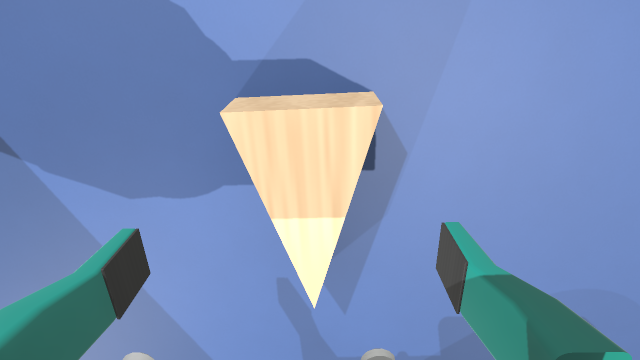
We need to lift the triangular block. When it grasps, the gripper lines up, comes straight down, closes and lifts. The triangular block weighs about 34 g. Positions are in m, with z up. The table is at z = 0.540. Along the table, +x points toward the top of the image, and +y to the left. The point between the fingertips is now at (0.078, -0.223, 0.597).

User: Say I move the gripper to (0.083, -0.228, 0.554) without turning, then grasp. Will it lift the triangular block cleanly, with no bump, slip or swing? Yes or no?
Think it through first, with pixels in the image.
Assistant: Open fingertips: (201, 175) and (418, 170)
Their height above the table: 0.014 m
Way in: clear.
The fingers overlap it by 0.010 m from their tips.
Width at the pads: 0.041 m
Once gripped, the pads press on it about 15° from head-on.
Weight: about 34 g
Center of mass: (307, 174), 0.001 m horizontally from the middle of where it's gripped
The pads can hold that.
Answer: Yes

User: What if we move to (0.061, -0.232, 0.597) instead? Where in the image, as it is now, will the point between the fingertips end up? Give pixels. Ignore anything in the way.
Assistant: (321, 294)

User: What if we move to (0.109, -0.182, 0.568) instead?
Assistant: (166, 115)
